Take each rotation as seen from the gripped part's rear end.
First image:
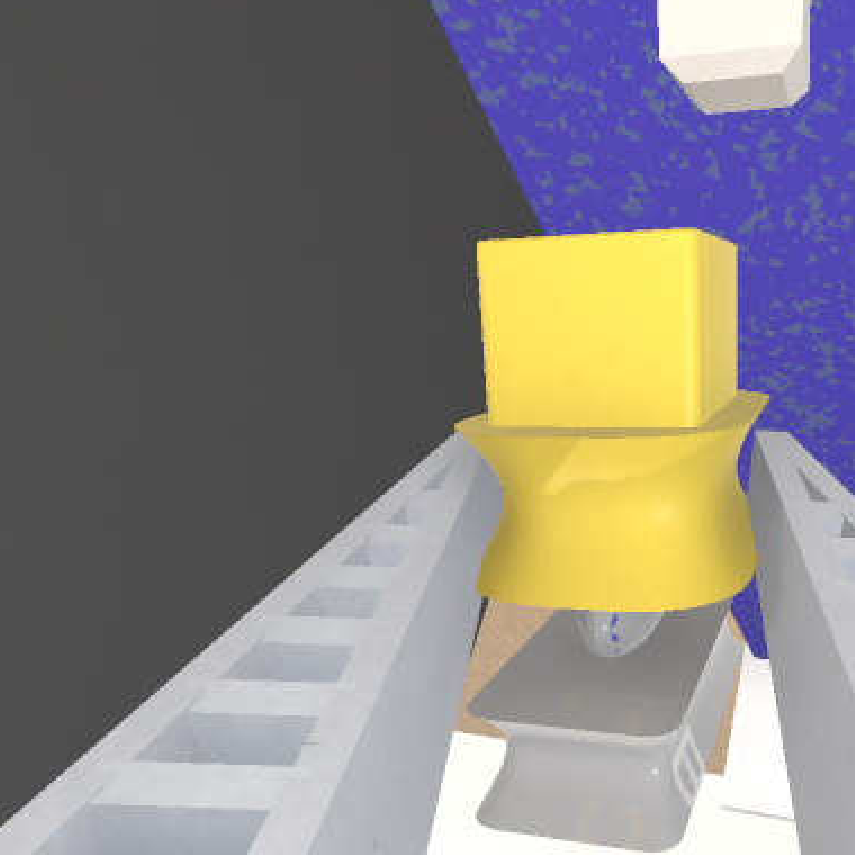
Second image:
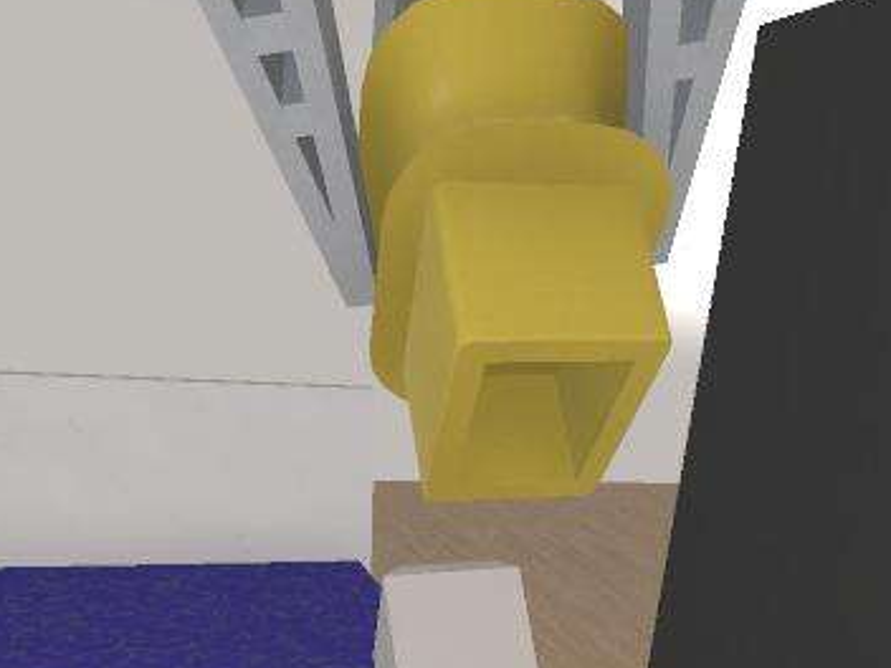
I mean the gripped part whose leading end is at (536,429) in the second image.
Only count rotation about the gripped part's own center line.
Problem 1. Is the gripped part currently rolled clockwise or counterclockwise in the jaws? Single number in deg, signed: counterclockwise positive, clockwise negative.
15
